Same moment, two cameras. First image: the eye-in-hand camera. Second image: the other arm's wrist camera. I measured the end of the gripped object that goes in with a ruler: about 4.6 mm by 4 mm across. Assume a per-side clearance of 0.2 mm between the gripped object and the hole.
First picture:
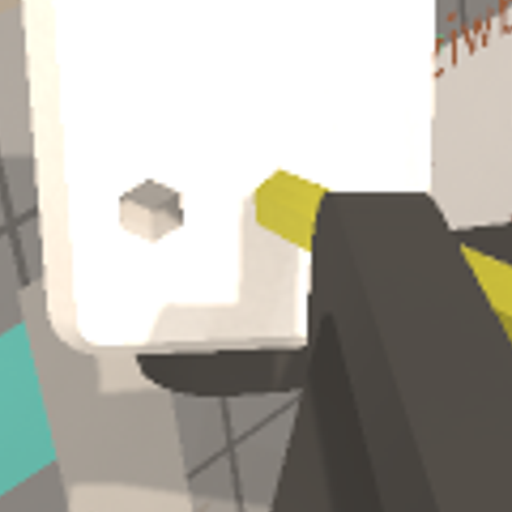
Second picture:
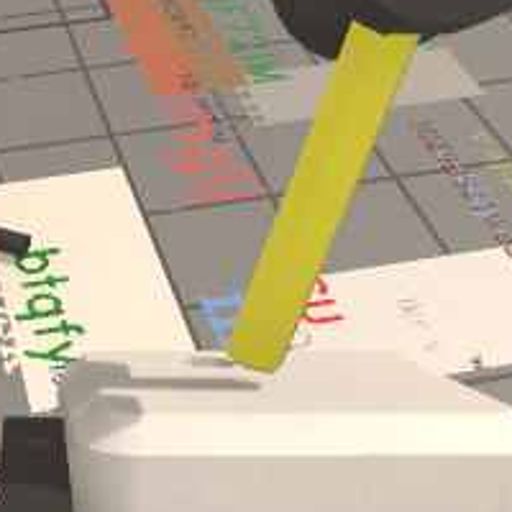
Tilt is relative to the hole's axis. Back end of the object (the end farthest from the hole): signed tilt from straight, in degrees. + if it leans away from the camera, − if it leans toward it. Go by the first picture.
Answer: -12.1°
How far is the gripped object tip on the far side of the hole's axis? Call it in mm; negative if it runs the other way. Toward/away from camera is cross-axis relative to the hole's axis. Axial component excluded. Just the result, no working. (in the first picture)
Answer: 0.0
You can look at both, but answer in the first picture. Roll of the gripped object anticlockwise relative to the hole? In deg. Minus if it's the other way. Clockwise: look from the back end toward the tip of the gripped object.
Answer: 2.6
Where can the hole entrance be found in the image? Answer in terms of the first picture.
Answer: [151, 211]
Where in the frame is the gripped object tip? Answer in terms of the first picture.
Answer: [281, 201]
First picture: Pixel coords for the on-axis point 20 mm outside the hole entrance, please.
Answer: [162, 359]
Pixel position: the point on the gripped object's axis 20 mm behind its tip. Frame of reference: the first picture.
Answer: [408, 262]
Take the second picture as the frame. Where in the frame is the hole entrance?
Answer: [210, 362]
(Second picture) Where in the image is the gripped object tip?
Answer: [252, 360]
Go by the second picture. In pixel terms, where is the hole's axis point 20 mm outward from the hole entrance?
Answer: [223, 116]
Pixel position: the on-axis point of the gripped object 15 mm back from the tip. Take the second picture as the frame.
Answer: [330, 166]
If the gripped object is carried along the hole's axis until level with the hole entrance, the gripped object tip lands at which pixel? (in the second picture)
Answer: [250, 385]
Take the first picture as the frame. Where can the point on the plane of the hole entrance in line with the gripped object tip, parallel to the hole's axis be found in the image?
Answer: [278, 189]
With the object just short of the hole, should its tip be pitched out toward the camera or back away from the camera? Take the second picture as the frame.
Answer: Out toward the camera
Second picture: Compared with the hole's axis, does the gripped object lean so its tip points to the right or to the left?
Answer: left
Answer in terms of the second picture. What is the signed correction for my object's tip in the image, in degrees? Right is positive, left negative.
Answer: 16.6°
